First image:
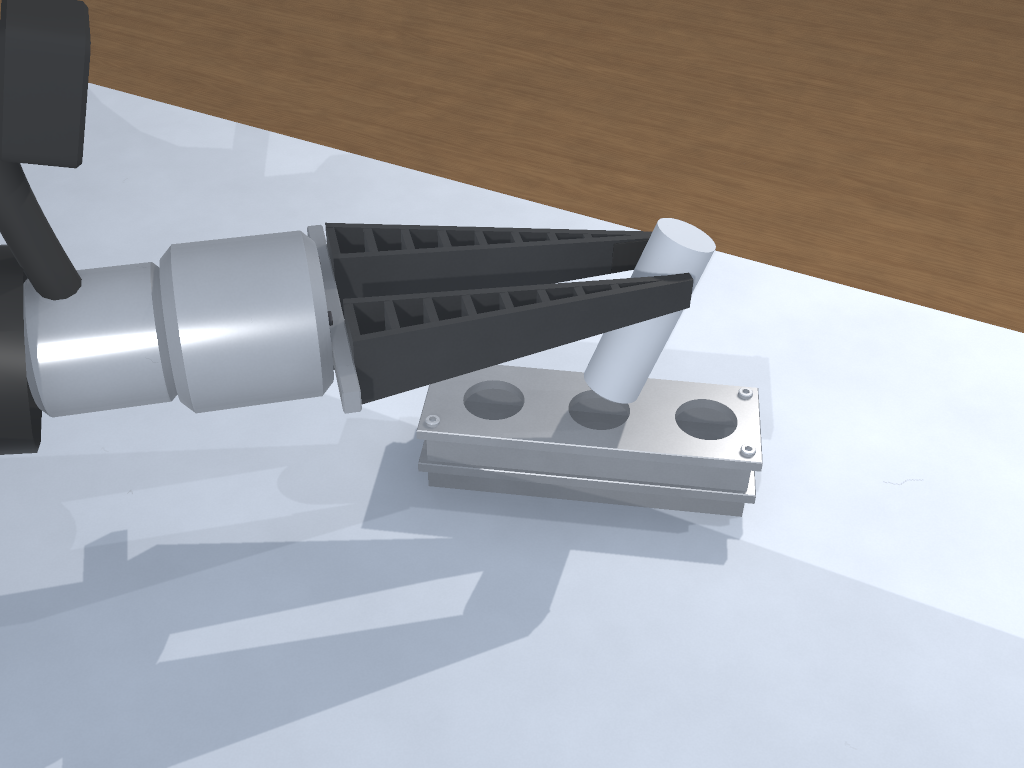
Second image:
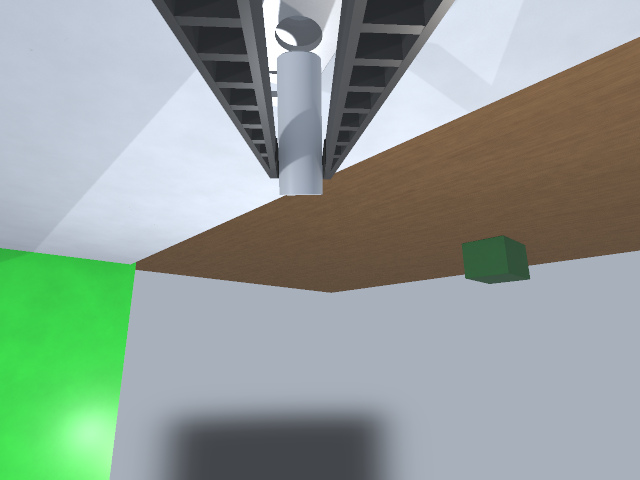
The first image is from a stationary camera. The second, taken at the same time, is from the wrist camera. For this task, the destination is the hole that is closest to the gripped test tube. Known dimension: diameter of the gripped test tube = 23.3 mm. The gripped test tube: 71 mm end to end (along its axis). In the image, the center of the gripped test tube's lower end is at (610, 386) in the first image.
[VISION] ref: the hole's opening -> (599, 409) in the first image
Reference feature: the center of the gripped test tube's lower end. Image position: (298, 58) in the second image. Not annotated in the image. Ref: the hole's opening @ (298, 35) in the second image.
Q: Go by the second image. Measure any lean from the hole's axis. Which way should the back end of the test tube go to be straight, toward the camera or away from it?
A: Toward the camera, by 21°.
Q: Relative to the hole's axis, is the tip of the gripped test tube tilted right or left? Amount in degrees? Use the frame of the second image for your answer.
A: Left, 2°
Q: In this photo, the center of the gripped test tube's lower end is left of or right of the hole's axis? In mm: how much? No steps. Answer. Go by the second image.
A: 0 mm
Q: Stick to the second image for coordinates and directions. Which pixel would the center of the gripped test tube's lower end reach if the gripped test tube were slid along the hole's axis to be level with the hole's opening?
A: (299, 41)
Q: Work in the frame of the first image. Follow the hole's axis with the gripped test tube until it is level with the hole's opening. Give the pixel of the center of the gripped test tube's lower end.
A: (608, 407)
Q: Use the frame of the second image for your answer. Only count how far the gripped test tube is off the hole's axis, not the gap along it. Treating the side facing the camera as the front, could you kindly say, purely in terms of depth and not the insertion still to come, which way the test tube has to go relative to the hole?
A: Toward the front
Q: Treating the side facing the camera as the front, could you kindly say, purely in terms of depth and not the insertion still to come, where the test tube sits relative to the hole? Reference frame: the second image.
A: Behind it
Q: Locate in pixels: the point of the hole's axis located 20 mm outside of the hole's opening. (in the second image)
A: (298, 68)
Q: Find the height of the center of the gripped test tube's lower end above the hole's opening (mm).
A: 11 mm
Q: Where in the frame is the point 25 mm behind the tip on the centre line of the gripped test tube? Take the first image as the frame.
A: (635, 335)
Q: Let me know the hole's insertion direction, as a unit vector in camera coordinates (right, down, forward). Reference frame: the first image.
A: [-0.02, 0.77, 0.64]
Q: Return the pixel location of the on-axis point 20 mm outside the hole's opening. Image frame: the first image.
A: (602, 370)
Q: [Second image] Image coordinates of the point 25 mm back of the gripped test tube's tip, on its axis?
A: (299, 107)
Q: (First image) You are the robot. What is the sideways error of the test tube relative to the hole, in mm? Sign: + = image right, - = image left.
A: +3 mm
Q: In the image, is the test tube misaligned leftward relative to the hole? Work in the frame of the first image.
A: No
